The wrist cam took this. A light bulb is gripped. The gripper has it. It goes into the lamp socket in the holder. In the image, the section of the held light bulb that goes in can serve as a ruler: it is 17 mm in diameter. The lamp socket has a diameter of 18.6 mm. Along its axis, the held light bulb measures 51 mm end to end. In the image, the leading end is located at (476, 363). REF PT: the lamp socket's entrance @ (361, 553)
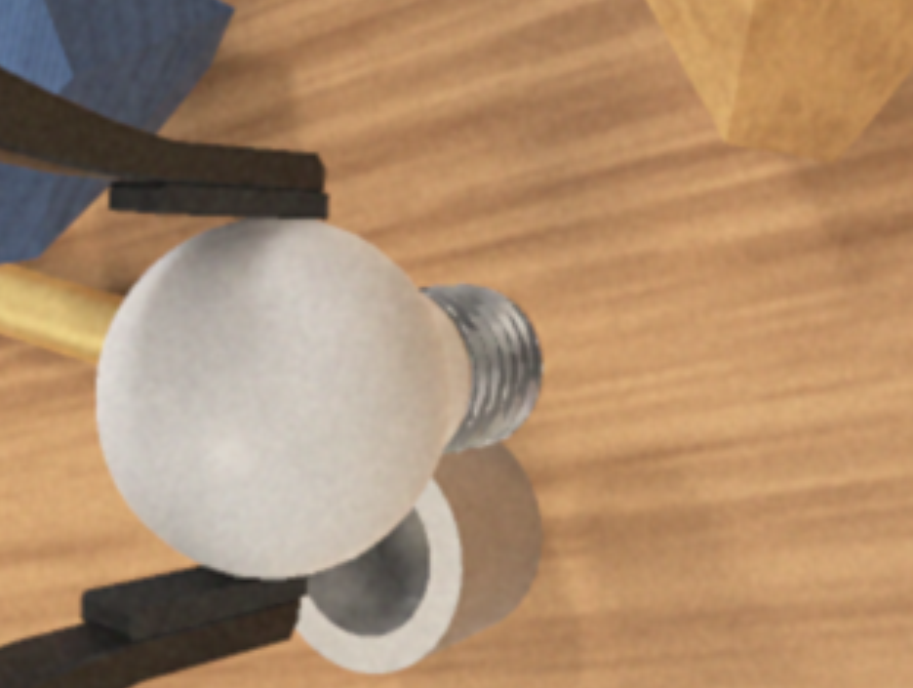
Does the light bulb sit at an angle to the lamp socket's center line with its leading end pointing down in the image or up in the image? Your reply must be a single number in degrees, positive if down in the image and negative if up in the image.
0
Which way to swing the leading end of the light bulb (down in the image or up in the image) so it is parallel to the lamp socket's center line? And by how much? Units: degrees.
0 degrees
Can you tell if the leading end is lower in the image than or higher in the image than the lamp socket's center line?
higher
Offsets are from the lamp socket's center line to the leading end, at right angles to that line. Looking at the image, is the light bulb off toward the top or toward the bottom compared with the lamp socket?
It's off toward the top of the image.
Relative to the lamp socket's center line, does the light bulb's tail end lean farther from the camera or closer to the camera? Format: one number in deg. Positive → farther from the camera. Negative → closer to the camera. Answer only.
0
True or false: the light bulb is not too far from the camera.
True
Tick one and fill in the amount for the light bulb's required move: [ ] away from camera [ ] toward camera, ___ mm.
Away from camera, 24.4 mm
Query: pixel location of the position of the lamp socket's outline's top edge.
(343, 472)
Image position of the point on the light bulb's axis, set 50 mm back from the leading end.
(164, 408)
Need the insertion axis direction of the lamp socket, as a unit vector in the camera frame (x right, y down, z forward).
[0.52, 0.09, 0.85]
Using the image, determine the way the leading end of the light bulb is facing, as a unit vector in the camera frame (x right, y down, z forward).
[0.52, 0.09, 0.85]
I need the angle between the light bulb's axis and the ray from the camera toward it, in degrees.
29 degrees
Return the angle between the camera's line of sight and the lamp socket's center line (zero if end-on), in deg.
35 degrees
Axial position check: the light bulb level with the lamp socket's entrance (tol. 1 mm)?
no
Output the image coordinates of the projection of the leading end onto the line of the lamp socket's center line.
(328, 564)
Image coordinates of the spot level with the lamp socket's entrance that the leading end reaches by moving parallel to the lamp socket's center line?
(505, 359)
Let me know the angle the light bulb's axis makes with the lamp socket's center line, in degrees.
0 degrees
